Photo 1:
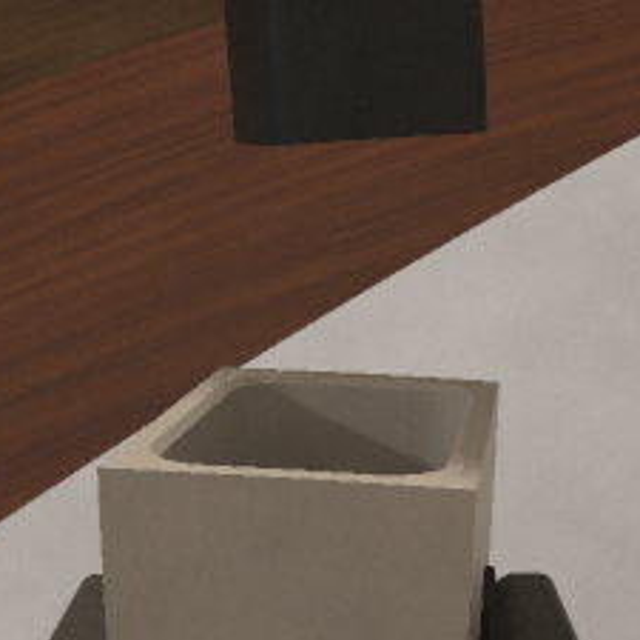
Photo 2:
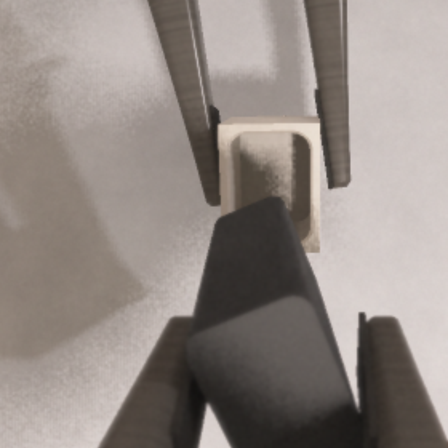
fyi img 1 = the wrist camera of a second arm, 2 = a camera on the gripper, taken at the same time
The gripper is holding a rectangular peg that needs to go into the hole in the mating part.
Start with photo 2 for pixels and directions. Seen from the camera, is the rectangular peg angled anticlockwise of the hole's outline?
Yes
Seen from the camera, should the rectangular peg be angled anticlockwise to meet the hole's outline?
No
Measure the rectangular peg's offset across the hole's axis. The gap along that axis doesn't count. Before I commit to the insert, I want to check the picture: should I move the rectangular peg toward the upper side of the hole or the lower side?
Move it toward the upper side in the picture.
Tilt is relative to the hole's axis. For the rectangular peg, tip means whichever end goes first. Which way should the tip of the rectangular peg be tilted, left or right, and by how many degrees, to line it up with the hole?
Right, 5 degrees
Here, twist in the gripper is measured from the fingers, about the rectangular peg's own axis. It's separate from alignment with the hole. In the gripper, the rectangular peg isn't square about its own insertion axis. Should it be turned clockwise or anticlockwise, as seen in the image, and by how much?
clockwise, 21°
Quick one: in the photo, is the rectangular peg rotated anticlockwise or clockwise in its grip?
It's rotated anticlockwise in its grip.
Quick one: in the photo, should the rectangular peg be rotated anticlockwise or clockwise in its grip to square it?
It should be rotated clockwise in its grip.
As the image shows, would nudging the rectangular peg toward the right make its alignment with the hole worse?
Yes
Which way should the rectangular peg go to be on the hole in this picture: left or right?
left
